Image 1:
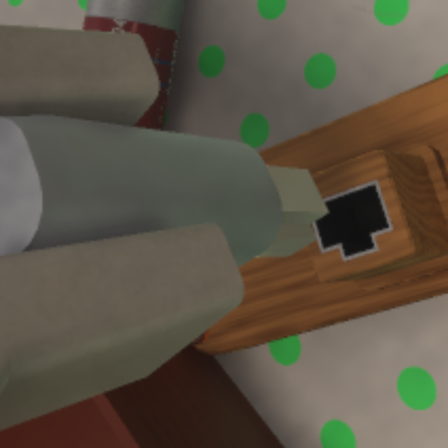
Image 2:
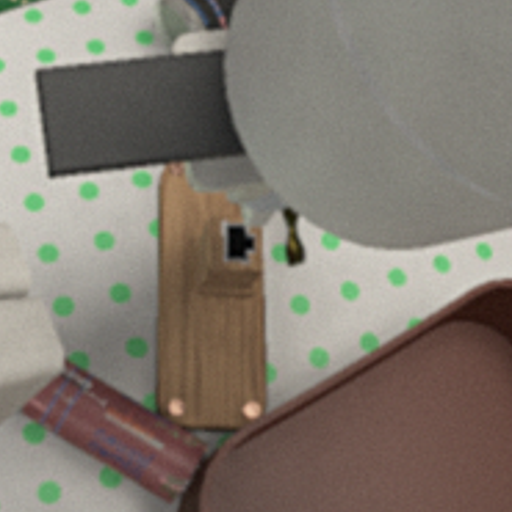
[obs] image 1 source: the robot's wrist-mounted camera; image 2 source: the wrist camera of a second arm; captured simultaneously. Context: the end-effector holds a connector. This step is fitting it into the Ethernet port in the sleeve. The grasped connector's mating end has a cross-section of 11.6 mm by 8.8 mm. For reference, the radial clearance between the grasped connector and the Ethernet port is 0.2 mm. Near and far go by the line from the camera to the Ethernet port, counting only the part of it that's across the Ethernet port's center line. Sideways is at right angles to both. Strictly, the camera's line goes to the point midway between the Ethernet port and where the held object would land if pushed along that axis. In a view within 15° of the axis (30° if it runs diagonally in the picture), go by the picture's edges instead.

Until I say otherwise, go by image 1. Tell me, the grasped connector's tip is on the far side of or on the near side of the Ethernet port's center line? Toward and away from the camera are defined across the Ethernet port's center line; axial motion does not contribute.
near side
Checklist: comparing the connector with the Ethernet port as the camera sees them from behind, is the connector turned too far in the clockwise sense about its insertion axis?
No
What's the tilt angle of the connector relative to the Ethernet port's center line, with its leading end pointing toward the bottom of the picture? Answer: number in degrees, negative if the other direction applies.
1
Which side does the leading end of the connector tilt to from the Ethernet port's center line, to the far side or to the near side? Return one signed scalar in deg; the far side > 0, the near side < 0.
0
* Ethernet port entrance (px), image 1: [349, 216]
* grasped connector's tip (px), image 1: [287, 211]
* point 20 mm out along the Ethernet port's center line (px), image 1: [282, 216]
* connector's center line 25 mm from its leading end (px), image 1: [176, 207]
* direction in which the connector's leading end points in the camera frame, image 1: [0.63, 0.17, 0.76]
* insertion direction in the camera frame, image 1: [0.63, 0.16, 0.76]
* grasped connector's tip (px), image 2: [251, 209]
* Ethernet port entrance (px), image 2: [236, 242]
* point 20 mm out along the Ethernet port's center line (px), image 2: [251, 214]
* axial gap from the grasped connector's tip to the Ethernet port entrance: 20.7 mm
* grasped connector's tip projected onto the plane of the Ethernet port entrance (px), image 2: [235, 238]
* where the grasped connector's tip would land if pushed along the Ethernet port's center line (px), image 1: [355, 212]
